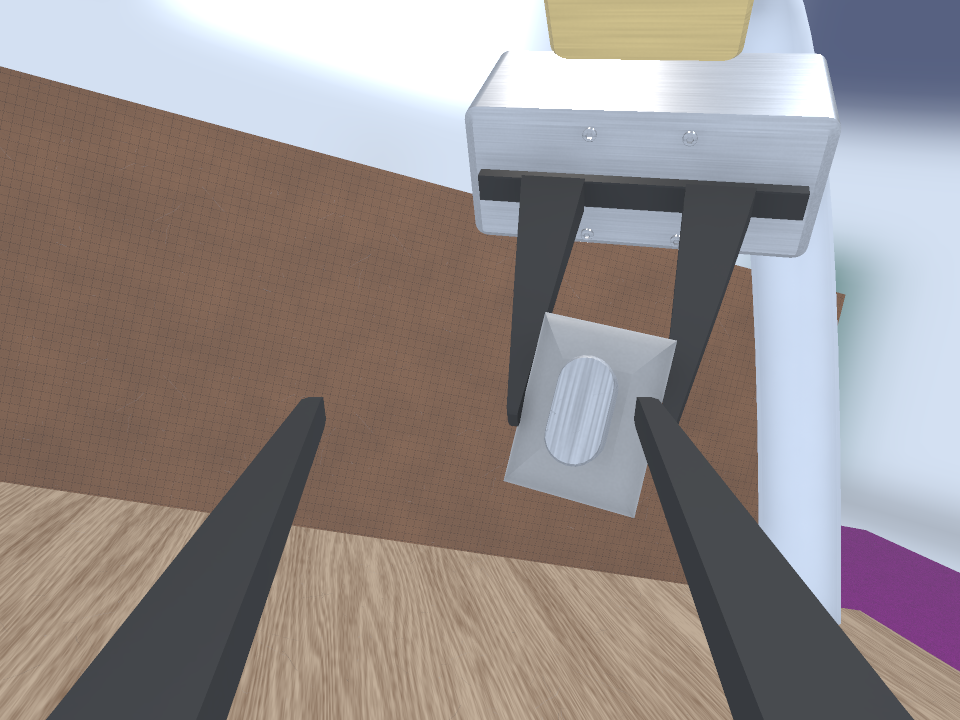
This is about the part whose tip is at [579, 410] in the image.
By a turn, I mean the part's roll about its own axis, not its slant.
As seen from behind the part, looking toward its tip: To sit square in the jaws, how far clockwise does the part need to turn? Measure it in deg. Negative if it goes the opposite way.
6.4

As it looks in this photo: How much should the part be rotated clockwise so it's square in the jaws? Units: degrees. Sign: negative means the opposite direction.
-6.4
